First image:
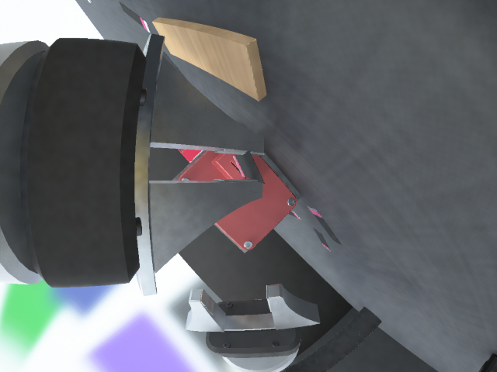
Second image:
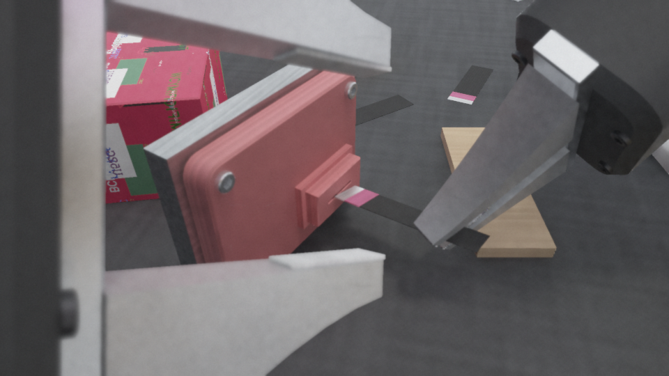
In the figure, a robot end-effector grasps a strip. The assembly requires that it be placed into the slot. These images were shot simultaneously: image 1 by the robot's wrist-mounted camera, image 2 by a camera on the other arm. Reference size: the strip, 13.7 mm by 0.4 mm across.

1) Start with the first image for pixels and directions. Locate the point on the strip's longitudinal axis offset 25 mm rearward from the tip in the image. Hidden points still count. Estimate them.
(245, 166)

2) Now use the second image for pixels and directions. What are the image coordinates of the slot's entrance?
(340, 191)

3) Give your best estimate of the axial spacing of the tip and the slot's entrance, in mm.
0.5

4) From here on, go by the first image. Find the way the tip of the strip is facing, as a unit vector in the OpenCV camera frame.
[-0.16, -0.08, 0.98]

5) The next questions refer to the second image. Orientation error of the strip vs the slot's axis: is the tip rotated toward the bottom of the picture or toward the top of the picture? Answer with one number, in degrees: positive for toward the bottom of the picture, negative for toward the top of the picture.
1

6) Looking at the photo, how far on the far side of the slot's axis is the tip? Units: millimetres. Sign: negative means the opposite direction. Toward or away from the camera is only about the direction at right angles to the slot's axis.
2.3

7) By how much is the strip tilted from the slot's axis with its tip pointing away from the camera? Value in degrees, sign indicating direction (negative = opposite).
1

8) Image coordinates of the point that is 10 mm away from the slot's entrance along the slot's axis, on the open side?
(365, 201)

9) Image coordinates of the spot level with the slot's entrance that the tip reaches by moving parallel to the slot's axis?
(343, 190)

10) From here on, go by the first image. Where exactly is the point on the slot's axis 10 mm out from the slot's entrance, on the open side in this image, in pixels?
(241, 169)

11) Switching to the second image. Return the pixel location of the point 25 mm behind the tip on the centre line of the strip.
(408, 215)

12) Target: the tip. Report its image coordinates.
(345, 191)

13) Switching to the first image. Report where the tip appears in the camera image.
(237, 166)

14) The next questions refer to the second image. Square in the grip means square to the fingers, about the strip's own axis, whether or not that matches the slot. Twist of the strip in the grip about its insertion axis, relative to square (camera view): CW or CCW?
CCW

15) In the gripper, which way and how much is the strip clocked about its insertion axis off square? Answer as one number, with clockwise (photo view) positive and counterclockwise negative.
-28°

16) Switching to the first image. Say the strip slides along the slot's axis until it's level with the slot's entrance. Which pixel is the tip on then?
(237, 166)

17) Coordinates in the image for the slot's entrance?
(238, 169)

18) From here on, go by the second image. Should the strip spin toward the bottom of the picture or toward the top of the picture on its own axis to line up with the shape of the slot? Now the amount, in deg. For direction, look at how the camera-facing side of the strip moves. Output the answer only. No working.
17° down

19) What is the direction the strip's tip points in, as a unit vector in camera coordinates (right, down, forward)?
[-0.83, -0.32, 0.46]

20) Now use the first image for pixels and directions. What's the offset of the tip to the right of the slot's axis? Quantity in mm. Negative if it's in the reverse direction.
-0.6

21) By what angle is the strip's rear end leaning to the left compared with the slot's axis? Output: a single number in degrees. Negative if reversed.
1

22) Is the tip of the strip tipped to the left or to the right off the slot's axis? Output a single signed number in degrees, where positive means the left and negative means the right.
-1
